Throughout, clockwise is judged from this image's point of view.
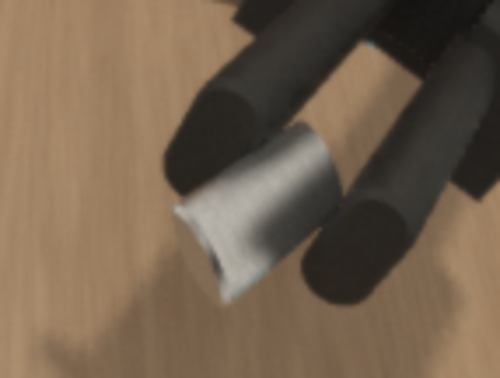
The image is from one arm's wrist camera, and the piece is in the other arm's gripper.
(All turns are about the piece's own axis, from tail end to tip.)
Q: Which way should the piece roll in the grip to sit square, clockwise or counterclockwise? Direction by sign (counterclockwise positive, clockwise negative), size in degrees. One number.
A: 30
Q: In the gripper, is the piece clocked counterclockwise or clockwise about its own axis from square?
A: Clockwise
